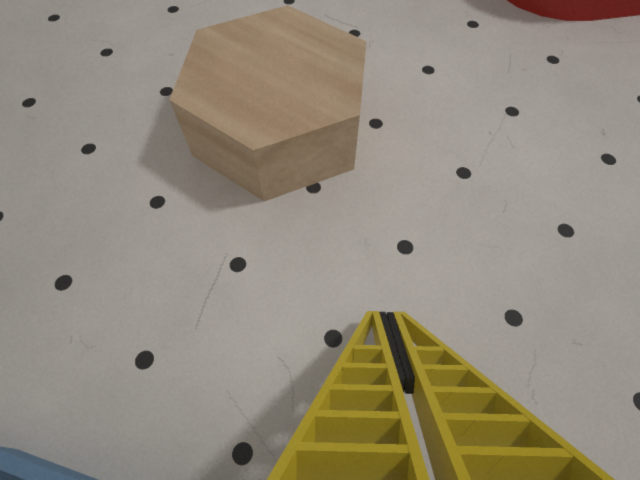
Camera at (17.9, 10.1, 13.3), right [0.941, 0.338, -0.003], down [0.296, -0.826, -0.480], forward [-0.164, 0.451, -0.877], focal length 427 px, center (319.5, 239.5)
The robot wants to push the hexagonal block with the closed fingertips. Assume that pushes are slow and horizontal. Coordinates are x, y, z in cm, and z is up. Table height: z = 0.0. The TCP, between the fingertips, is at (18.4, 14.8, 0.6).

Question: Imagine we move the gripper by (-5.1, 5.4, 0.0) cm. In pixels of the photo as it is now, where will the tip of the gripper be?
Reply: (294, 147)

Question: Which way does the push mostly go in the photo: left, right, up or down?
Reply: up

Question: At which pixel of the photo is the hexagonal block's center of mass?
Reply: (276, 100)

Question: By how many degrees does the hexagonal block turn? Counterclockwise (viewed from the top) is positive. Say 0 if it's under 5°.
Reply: 0
